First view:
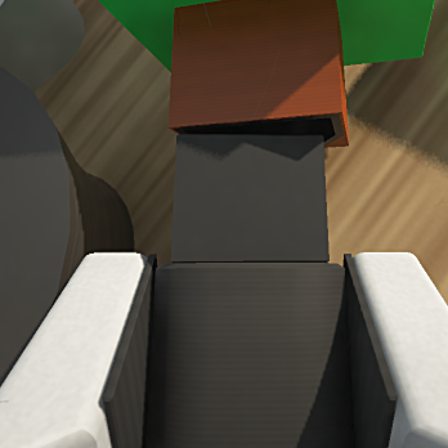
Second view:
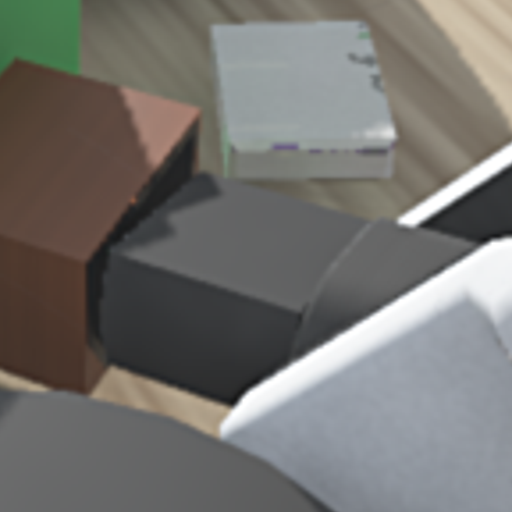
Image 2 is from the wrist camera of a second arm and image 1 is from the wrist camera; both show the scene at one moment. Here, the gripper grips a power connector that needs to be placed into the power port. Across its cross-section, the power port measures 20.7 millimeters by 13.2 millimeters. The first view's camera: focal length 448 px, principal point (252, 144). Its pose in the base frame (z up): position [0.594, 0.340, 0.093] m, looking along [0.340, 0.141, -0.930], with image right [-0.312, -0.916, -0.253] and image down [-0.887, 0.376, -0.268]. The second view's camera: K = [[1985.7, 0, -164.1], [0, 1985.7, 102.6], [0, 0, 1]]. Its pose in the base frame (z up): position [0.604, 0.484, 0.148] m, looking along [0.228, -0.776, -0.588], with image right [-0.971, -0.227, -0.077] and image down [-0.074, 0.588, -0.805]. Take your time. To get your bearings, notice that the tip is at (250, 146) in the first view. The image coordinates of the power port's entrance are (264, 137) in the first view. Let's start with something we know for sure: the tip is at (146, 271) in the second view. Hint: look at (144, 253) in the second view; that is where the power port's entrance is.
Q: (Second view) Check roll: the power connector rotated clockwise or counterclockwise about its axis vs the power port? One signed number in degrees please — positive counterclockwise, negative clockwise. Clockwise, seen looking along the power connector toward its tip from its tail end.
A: -15
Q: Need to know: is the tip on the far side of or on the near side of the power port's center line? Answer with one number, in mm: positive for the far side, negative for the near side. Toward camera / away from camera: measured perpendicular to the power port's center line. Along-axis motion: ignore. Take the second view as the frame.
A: -2
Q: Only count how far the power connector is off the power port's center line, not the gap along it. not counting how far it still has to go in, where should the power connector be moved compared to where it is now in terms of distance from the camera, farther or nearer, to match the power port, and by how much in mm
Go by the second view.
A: farther, 2 mm
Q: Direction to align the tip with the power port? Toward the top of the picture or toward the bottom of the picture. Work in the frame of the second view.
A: up
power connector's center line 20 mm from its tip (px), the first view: (250, 286)
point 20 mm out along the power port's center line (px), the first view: (266, 276)
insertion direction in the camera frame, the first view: [0.00, -0.96, 0.28]
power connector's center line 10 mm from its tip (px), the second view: (253, 305)
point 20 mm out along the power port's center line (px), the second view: (360, 321)
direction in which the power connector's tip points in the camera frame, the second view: [-0.85, -0.26, 0.46]
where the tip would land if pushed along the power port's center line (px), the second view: (133, 267)
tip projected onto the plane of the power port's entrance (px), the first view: (250, 138)
